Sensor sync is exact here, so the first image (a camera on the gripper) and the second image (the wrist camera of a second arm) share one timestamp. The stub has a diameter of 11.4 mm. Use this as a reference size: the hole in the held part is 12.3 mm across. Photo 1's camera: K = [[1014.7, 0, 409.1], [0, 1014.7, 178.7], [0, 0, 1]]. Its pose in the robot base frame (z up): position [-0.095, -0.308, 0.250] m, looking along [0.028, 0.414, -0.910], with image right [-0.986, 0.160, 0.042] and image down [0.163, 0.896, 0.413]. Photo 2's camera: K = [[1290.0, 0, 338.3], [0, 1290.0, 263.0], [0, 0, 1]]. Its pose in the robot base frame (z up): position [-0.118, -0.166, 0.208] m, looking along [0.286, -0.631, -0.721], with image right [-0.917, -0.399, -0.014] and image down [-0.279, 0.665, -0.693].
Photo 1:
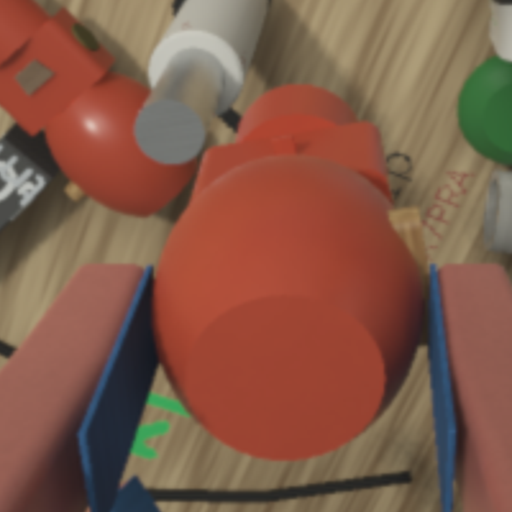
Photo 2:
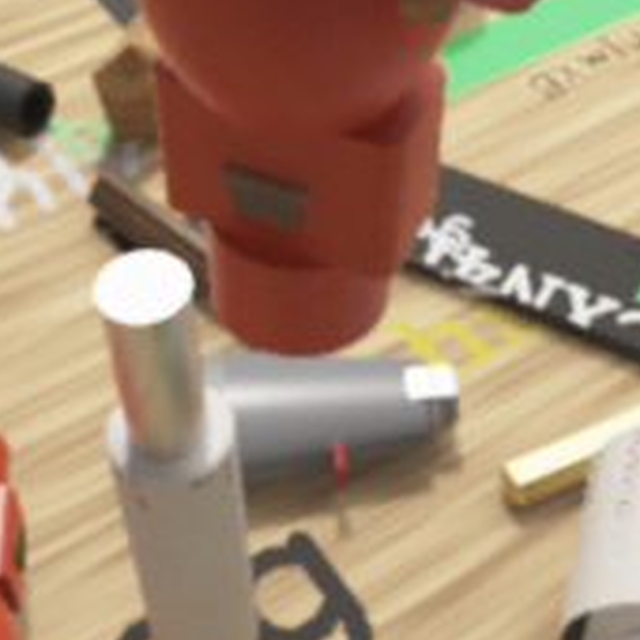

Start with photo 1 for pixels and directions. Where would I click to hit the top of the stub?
[169, 132]
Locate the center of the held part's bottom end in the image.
[300, 143]
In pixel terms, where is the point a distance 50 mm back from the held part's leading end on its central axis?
[290, 311]
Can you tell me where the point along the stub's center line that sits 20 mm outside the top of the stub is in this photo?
[145, 183]
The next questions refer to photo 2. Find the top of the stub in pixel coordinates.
[143, 286]
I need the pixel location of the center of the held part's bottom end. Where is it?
[300, 290]
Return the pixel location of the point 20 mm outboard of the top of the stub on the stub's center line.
[120, 162]
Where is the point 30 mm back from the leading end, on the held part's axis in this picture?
[300, 72]
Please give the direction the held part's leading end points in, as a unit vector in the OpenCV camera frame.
[-0.02, 0.69, 0.73]
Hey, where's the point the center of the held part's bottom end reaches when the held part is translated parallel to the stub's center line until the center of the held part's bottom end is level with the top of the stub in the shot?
[303, 350]
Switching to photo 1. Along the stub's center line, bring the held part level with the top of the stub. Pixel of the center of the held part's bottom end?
[304, 119]
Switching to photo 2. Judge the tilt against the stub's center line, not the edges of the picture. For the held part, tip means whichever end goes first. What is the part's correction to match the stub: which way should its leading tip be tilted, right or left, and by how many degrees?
Right, 2 degrees
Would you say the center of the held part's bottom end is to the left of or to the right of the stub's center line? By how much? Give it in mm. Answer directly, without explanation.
Right, 17.8 mm
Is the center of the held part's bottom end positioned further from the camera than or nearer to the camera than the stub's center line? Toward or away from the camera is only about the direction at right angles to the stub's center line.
Nearer
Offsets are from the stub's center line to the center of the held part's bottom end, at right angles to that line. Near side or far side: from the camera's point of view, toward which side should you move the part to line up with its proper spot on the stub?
Far side
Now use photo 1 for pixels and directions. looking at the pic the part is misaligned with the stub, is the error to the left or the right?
to the right
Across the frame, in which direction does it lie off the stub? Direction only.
right
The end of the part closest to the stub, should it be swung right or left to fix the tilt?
It should be swung right.
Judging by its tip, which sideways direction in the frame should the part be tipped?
Right
